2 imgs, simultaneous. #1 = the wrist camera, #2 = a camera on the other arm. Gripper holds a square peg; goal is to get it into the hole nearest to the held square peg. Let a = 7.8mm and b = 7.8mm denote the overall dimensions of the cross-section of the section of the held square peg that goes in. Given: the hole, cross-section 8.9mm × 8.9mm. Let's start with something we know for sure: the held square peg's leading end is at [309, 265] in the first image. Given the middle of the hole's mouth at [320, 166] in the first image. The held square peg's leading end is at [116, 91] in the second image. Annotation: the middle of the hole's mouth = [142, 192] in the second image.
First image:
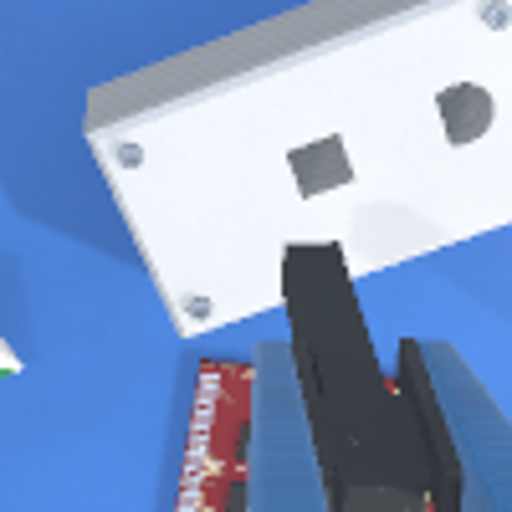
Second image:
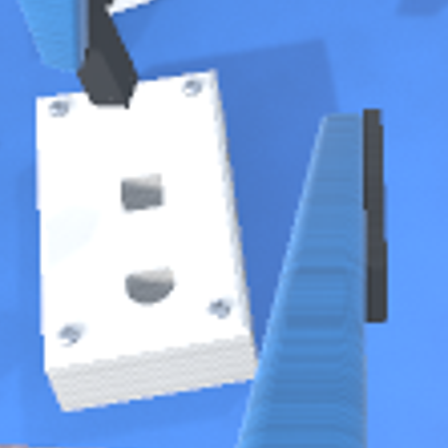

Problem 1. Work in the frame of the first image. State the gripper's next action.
Tilt the square peg's back end 7° towards the camera, pivoting on its tip. Roll it 22° counterclockwise, as seen from its back end. Shift the square peg 5.6 mm right and 0.8 mm towards the camera. Then push it straight in.
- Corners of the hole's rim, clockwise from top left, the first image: [284, 152], [338, 132], [355, 180], [303, 199]
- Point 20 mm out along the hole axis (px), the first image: [339, 224]
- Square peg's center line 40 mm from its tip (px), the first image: [366, 462]
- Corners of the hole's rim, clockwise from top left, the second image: [120, 179], [161, 172], [164, 206], [122, 212]
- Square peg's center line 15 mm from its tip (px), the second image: [93, 44]
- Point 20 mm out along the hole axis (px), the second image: [126, 135]
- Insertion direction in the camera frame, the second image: [0.06, 0.65, 0.76]
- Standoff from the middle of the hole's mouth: 27.5 mm
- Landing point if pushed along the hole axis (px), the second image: [138, 172]
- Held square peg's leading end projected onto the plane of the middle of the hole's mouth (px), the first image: [287, 181]
